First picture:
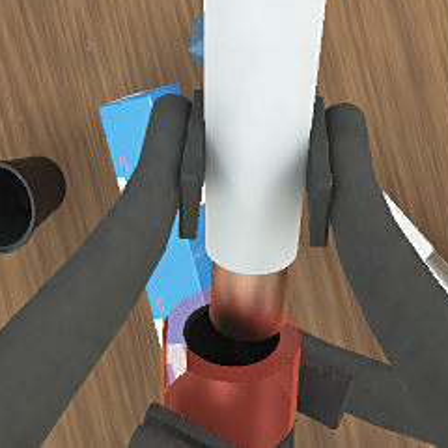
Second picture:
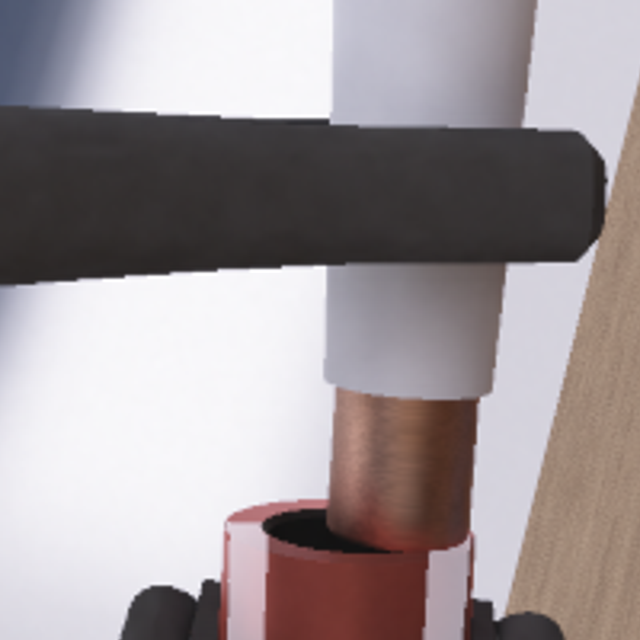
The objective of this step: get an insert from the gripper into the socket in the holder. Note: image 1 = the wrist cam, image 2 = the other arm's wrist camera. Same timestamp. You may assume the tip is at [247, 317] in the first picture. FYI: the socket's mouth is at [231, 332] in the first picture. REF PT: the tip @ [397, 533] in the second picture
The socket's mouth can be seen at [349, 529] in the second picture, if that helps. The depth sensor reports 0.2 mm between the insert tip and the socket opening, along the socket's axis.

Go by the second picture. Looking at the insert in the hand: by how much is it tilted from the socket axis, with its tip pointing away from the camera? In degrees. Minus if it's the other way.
0
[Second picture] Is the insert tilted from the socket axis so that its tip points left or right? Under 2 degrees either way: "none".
none
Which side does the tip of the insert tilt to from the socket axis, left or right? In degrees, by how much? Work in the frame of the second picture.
left, 1 degree
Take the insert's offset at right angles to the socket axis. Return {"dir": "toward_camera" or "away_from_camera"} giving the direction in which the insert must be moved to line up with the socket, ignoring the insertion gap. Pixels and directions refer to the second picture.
{"dir": "away_from_camera"}
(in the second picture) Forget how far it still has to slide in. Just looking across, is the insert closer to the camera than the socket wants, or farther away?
closer
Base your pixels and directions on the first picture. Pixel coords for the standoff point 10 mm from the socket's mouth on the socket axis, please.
[234, 273]
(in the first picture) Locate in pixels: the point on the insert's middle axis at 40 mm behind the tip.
[260, 69]
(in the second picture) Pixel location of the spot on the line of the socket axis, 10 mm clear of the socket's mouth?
[355, 406]
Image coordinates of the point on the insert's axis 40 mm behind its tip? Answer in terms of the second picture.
[432, 25]
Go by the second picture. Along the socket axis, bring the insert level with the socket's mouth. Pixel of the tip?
[396, 535]
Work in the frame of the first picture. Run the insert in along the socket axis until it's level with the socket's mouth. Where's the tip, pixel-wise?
[247, 318]
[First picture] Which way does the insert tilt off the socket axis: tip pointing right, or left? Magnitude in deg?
0 degrees
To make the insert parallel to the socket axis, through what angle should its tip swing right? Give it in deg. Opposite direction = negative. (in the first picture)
0
